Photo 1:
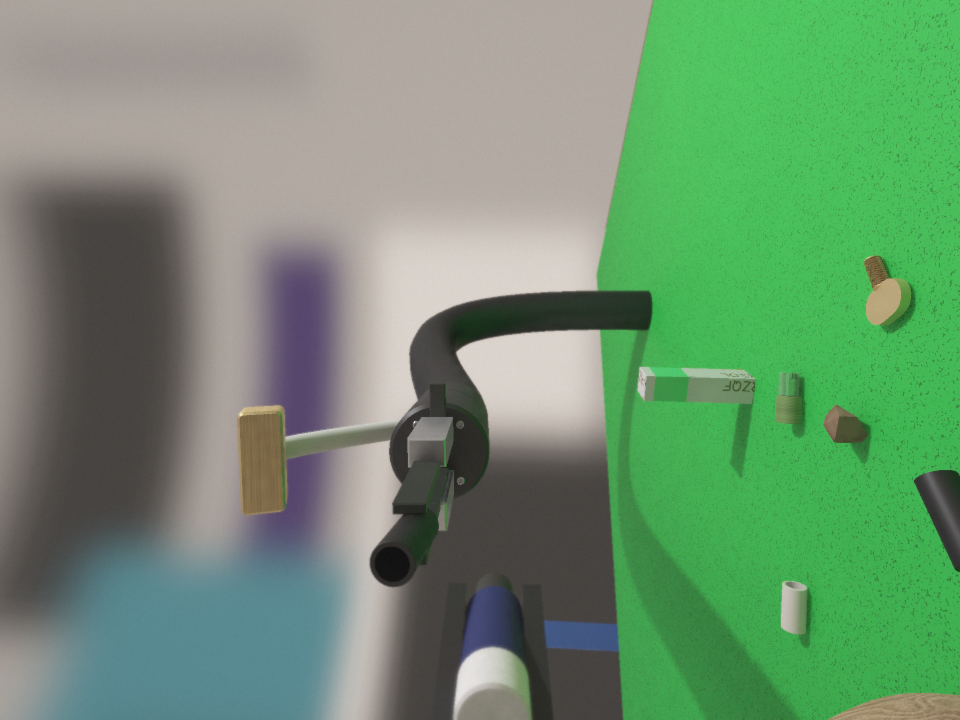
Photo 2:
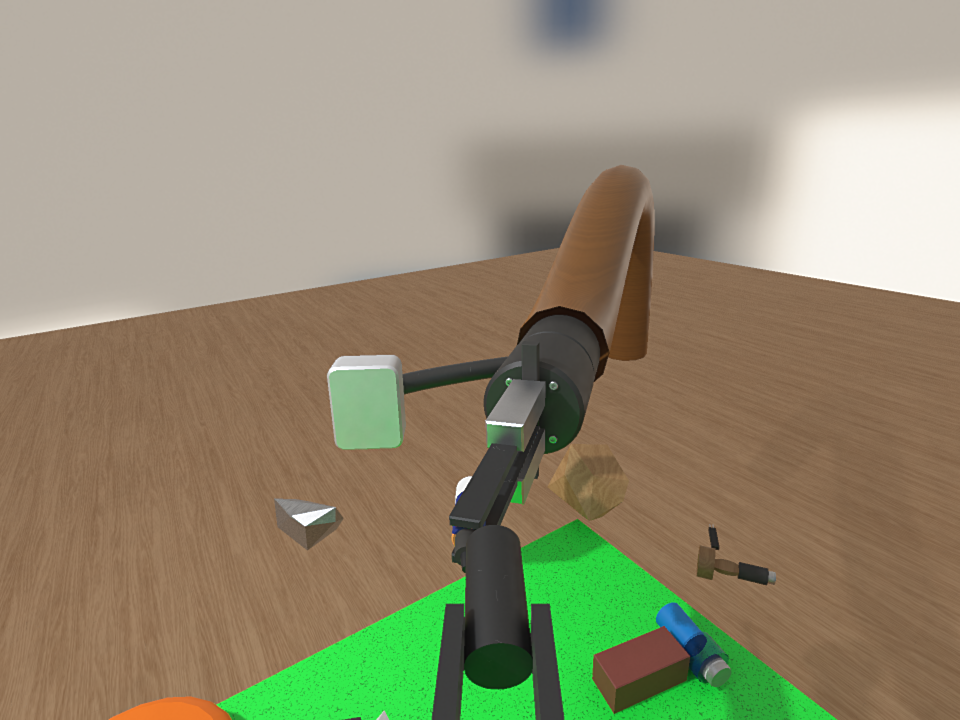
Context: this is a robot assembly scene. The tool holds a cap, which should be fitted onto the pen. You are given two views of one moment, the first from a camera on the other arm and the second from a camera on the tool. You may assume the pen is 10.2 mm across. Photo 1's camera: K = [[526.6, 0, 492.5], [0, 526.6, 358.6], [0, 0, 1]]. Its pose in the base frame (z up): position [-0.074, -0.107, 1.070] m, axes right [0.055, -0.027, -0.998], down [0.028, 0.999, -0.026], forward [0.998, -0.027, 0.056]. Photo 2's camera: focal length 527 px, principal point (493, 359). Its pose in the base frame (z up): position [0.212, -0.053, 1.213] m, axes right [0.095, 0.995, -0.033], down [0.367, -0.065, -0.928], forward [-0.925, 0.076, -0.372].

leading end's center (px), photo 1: (392, 564)
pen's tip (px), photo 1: (494, 577)
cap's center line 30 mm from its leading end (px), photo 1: (415, 530)
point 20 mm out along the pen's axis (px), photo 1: (495, 546)
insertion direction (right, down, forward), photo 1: [-0.01, 0.06, -1.00]
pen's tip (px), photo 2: (466, 569)
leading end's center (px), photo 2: (493, 545)
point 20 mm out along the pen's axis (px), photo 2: (463, 614)
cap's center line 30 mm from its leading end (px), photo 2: (497, 642)
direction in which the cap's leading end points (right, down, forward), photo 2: [-0.03, -0.42, 0.91]
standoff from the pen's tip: 29 mm
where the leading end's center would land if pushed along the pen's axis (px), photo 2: (493, 488)
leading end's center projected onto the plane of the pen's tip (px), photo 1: (370, 612)
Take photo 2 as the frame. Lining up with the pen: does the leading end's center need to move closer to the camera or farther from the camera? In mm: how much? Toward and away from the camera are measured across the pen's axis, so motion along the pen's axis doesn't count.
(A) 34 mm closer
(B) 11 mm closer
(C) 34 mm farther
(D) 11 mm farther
C
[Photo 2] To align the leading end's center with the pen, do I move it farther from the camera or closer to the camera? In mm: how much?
farther, 34 mm
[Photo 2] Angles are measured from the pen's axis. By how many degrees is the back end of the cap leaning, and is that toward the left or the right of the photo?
2°, toward the right.
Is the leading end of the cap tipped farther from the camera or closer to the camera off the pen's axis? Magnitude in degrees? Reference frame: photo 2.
closer, 5°
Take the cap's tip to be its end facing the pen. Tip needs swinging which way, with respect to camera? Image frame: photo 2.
Away from the camera.
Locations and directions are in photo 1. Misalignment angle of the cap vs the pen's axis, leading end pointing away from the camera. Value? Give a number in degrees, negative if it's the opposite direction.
0
